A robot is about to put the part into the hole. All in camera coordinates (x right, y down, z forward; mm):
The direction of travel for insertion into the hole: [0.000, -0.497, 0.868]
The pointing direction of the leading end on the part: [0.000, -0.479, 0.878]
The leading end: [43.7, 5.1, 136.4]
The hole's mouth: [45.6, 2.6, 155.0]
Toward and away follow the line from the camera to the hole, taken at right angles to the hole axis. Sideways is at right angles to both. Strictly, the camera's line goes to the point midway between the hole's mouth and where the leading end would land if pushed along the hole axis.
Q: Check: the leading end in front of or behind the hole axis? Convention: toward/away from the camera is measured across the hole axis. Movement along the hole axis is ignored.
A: In front

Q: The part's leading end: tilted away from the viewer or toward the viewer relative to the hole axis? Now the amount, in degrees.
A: 1 deg away

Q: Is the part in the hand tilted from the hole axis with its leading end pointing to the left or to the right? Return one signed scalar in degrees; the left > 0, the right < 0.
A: 1
